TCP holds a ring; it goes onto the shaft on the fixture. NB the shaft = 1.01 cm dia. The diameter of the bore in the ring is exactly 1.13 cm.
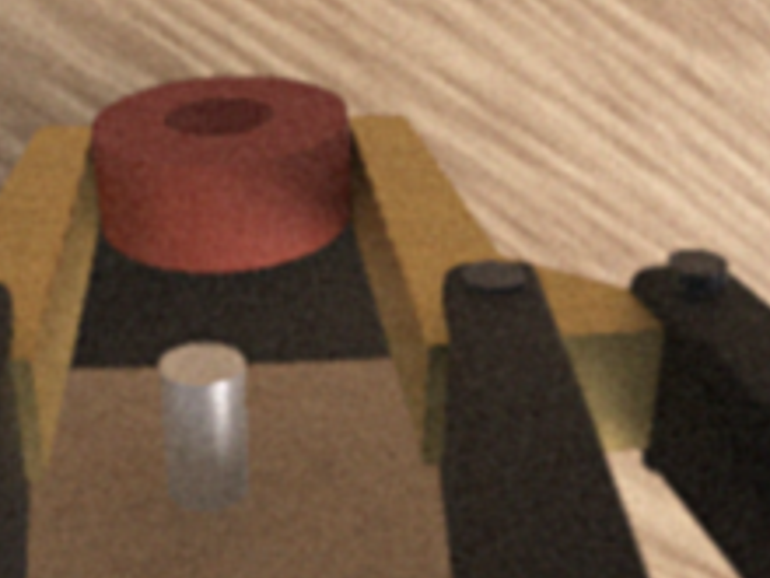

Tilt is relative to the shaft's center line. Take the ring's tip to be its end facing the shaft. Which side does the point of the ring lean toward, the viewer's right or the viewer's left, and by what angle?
The viewer's right, 2°
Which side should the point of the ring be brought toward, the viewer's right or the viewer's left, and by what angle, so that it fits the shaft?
The viewer's left, 2°
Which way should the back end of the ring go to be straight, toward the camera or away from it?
Away from the camera, by 3°.
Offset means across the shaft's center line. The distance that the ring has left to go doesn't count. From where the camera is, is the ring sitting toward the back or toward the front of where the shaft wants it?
front
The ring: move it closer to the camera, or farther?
Farther
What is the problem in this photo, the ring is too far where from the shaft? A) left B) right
B
